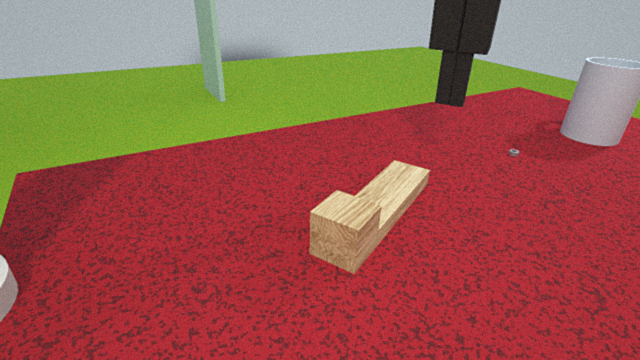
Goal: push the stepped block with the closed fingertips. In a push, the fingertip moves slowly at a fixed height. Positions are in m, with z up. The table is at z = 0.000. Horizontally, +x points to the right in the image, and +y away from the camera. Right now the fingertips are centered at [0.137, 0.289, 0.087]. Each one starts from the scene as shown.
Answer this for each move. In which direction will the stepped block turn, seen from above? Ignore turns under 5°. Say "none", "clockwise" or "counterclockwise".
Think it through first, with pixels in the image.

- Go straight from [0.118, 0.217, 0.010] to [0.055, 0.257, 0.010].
Center of mass: [371, 209]
Path: [435, 216] to [357, 190]
Looking along the push, its line passes 0.026 m right of the center of mass.
Pushing on the right turns it counterclockwise.
Answer: counterclockwise

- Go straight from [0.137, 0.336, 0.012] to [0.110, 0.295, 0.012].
Center of mass: [371, 209]
Path: [423, 154] to [407, 170]
Looking along the push, its line passes 0.001 m right of the center of mass.
That leaves almost no lever to turn it.
Answer: none

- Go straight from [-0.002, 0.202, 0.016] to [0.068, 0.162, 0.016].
Center of mass: [371, 209]
Path: [293, 217] to [388, 251]
Looking along the push, its line passes 0.049 m right of the center of mass.
Pushing on the right turns it counterclockwise.
Answer: counterclockwise

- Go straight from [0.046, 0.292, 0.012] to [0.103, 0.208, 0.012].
Center of mass: [371, 209]
Path: [345, 171] to [420, 219]
Looking along the push, its line passes 0.025 m left of the center of mass.
Pushing on the left turns it clockwise.
Answer: clockwise

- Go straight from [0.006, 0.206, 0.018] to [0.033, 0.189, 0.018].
Center of mass: [371, 209]
Path: [303, 212] to [337, 226]
Looking along the push, its line passes 0.044 m right of the center of mass.
Pushing on the right turns it counterclockwise.
Answer: counterclockwise
